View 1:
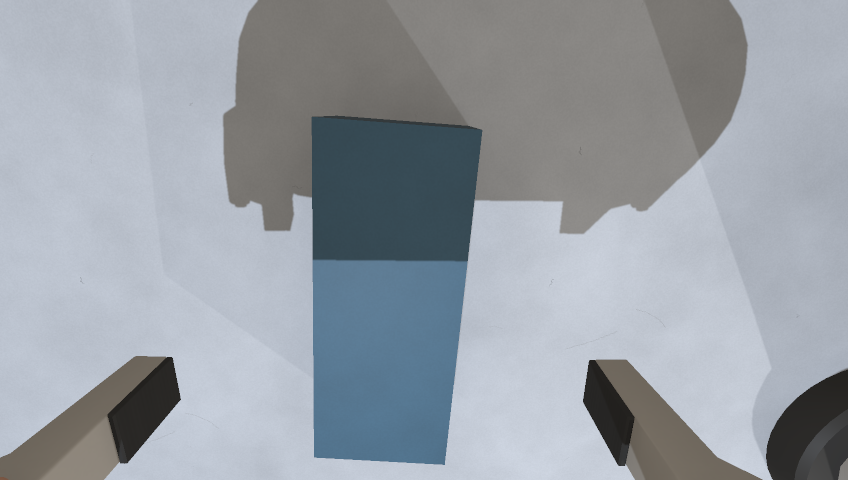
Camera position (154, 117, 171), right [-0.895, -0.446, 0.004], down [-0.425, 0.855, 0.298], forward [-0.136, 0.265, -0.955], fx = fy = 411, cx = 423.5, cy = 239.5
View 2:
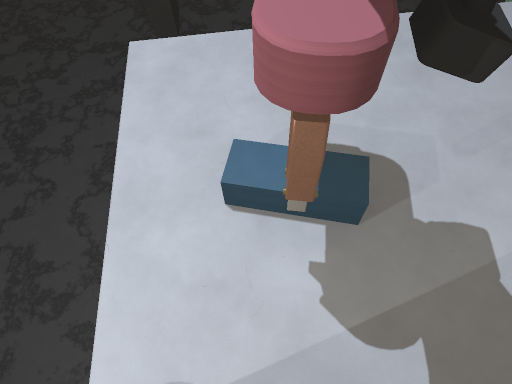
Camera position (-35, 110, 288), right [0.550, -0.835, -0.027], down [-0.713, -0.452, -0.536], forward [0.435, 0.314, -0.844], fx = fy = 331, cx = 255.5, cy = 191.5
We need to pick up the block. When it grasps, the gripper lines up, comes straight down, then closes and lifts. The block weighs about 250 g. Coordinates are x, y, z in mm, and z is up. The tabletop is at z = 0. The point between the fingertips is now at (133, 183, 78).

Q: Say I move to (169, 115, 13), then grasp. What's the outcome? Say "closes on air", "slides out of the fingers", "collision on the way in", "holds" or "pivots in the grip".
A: closes on air

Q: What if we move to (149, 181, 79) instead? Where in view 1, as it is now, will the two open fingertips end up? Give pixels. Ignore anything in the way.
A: (118, 351) and (537, 354)

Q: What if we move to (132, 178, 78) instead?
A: (185, 366) and (596, 368)

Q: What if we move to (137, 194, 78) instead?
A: (152, 405) and (550, 407)

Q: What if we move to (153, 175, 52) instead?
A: (171, 282) and (513, 285)

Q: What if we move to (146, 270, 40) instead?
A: (138, 473) and (404, 474)

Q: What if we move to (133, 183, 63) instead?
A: (206, 347) and (566, 349)
